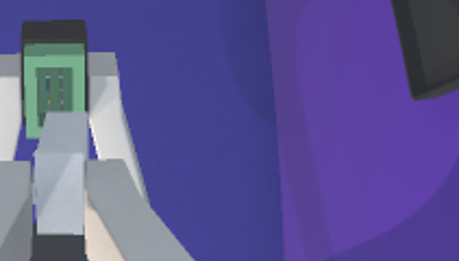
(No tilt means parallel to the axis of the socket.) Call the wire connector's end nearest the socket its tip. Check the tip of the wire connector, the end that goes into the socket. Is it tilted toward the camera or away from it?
Away from it
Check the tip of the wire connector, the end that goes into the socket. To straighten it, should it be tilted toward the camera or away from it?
Toward the camera
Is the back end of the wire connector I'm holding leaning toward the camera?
Yes.
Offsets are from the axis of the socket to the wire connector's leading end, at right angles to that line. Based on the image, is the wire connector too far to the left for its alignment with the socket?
No
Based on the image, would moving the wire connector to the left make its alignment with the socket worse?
No
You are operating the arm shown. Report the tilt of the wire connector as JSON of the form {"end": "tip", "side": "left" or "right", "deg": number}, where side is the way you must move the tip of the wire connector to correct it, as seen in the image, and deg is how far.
{"end": "tip", "side": "left", "deg": 4.8}
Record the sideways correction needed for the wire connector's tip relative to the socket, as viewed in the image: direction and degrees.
Left, 4.8°
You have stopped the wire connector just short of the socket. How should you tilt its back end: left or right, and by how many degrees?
Right, 4.8°
